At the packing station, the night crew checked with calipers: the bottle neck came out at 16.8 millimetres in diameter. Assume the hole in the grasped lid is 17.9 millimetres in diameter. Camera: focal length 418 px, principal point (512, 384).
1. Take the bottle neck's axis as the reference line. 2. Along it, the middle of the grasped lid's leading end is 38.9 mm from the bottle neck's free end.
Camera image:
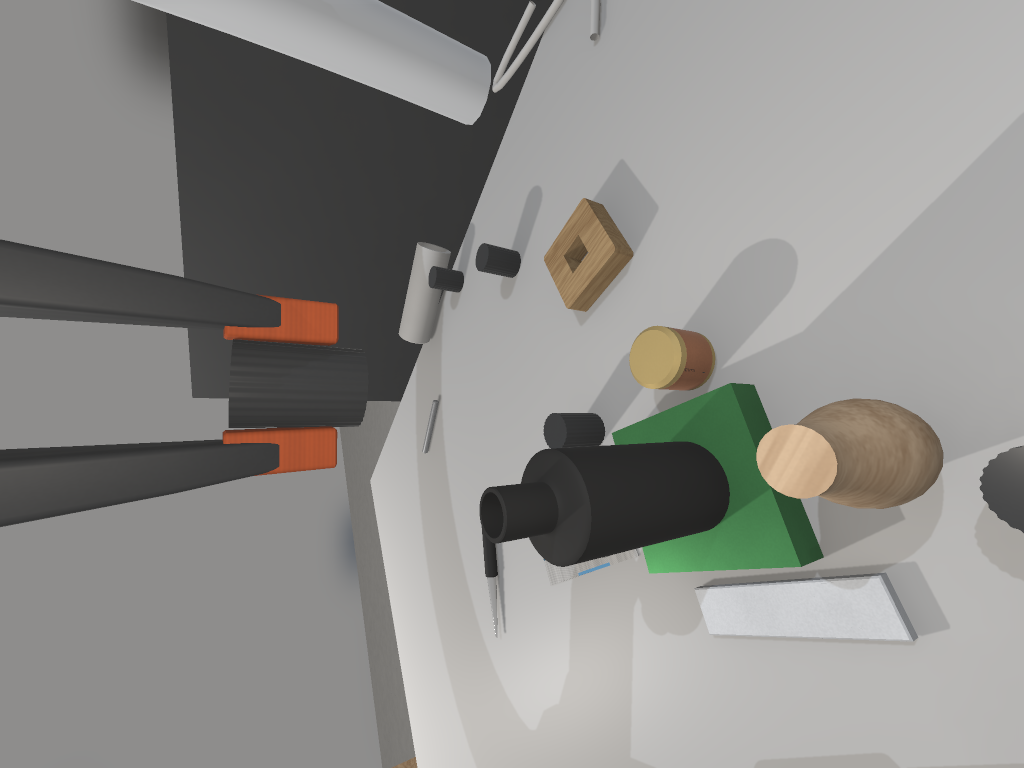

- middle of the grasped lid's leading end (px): (358, 387)
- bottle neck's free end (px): (491, 515)
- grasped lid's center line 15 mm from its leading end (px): (298, 385)
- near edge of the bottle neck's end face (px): (505, 517)
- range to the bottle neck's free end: 13.5 cm
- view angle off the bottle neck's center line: 61 deg

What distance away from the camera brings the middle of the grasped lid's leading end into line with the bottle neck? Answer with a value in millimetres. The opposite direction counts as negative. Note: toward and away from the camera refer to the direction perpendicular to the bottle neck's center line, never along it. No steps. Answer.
-2.4

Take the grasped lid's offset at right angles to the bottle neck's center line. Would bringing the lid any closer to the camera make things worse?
No

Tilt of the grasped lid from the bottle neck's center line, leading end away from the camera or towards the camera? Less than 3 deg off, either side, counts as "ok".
ok

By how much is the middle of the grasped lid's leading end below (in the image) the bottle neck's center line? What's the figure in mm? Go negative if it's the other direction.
-38.7
